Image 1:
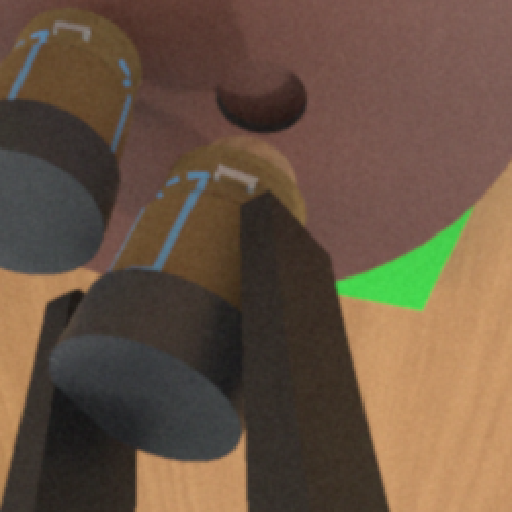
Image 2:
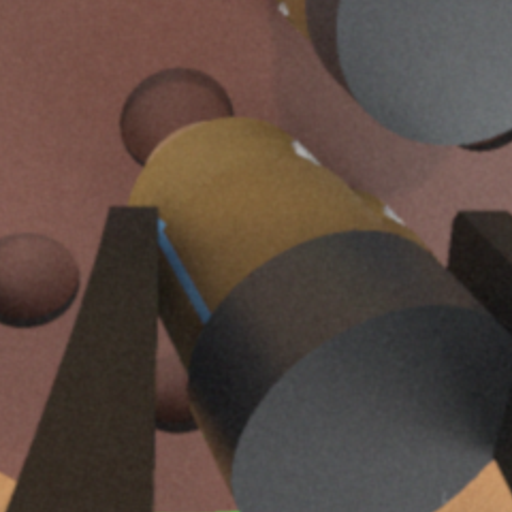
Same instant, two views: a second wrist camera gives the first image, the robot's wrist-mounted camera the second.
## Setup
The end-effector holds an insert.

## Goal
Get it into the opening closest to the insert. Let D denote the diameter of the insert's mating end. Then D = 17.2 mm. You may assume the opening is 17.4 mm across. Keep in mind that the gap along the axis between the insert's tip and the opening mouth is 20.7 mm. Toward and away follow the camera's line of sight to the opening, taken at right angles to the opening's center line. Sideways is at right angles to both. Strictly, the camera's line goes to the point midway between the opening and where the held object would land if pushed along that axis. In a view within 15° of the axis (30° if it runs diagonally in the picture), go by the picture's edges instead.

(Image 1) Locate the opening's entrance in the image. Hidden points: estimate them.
[261, 98]

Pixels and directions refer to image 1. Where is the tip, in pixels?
[249, 172]

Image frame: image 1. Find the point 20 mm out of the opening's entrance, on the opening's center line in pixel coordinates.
[249, 170]

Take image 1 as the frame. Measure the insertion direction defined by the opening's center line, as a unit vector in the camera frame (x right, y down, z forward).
[0.16, -0.70, 0.70]

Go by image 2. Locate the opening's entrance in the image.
[177, 123]

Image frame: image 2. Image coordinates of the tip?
[201, 177]

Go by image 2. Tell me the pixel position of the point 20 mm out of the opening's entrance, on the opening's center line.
[200, 175]

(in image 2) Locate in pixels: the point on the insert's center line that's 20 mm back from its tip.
[259, 261]

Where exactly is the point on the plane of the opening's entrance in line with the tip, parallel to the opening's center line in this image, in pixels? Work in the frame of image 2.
[177, 123]

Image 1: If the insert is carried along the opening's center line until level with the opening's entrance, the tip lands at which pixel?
[261, 98]

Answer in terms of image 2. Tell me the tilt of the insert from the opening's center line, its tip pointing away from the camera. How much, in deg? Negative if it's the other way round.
-9

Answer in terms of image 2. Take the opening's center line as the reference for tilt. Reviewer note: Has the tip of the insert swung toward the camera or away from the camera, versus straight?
The tip has swung 9° toward the camera.

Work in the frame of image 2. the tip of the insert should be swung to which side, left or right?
right

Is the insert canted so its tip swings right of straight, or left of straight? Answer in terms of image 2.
Left
